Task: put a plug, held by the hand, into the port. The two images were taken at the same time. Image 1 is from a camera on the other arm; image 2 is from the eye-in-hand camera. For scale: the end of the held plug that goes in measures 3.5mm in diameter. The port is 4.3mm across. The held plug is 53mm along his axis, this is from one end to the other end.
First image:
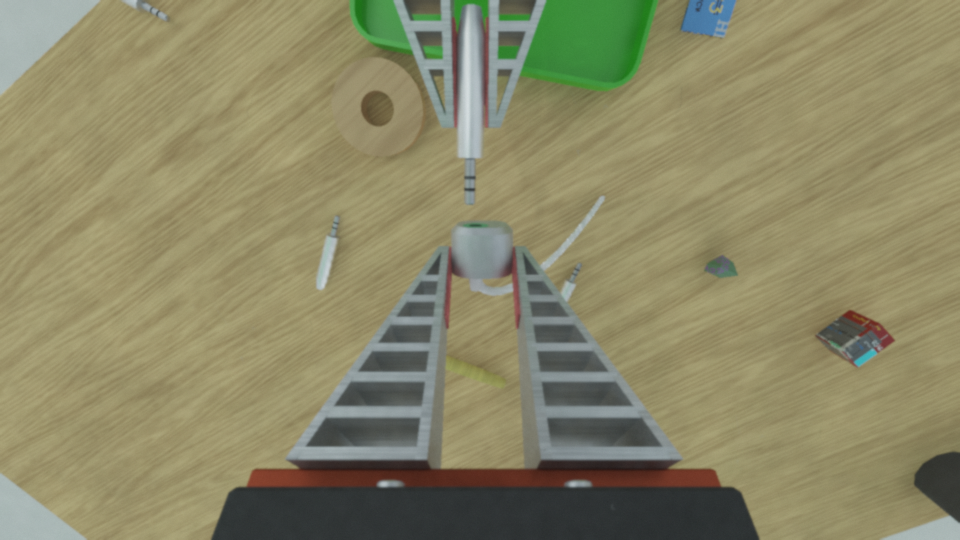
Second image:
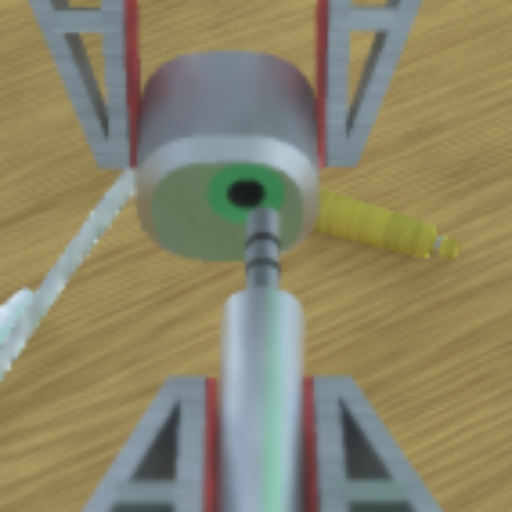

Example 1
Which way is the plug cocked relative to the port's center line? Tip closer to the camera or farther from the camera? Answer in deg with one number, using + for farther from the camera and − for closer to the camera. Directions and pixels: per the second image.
0

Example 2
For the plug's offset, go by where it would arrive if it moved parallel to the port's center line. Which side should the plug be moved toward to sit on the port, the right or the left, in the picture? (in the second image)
left

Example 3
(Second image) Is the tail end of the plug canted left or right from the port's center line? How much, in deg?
left, 1°

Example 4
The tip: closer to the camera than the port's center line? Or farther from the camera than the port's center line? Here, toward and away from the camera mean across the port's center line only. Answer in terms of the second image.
closer

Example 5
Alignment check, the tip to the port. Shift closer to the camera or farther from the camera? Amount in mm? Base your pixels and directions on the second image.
farther, 3.5 mm
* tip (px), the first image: (469, 204)
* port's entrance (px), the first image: (475, 225)
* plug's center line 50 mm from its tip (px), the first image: (471, 20)
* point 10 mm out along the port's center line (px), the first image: (475, 194)
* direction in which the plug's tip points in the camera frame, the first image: [-0.02, 0.96, 0.29]
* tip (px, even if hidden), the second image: (263, 216)
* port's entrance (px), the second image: (246, 193)
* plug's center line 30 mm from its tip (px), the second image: (261, 446)
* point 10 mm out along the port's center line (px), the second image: (246, 259)
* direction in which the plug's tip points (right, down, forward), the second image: [0.02, -0.82, 0.58]
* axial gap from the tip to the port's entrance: 7.3 mm
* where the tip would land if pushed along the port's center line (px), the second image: (262, 168)
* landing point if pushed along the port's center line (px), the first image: (469, 227)

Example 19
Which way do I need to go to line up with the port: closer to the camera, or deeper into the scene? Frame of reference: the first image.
Deeper into the scene.
